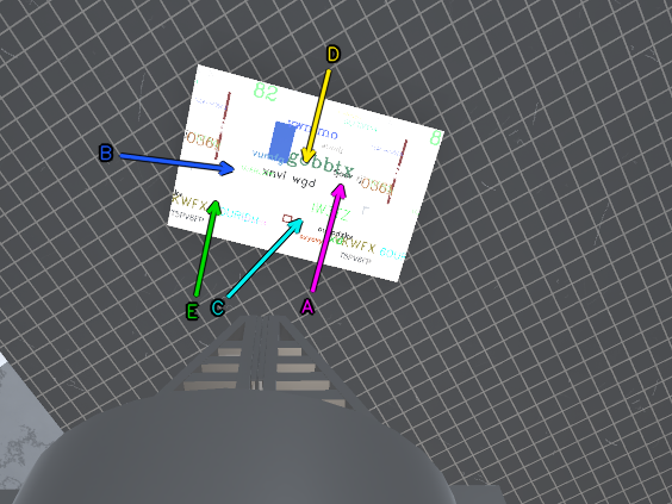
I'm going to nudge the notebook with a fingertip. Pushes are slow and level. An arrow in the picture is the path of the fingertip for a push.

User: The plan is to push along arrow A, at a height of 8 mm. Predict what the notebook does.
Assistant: It slides, and turns counterclockwise by about 25° (seen from above).

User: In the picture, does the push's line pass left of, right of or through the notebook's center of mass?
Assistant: Right of it

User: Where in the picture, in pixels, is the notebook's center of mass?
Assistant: (302, 178)

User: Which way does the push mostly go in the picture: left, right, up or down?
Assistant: up
